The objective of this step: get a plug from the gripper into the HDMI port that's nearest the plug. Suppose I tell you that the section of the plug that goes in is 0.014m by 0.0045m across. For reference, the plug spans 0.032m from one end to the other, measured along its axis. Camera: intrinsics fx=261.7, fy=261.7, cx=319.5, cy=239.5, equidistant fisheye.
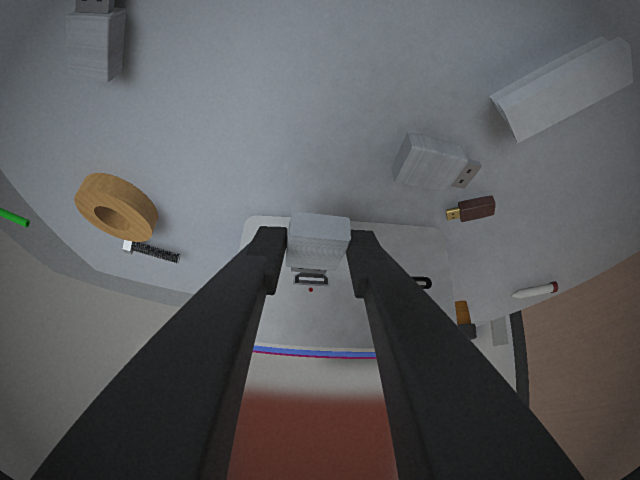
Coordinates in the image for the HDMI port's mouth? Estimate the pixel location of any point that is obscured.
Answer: (311, 278)
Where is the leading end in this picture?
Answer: (308, 268)
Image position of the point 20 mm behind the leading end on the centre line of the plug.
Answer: (315, 244)
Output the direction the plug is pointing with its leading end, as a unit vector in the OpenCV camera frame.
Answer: [-0.16, 0.49, 0.86]
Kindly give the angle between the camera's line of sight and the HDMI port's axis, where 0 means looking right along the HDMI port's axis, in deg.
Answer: 21
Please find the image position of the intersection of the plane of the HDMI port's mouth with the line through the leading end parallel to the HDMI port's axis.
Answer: (308, 277)
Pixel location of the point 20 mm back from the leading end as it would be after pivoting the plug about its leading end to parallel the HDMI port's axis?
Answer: (308, 245)
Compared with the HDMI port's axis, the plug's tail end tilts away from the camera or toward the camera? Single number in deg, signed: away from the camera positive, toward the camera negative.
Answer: 1
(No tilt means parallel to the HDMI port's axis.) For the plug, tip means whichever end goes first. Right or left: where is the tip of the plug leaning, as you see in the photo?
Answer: left
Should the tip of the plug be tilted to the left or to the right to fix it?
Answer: The tip should be tilted to the right.
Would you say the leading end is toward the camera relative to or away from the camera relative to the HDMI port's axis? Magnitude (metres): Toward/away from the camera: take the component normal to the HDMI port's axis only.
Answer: 0.001 m away
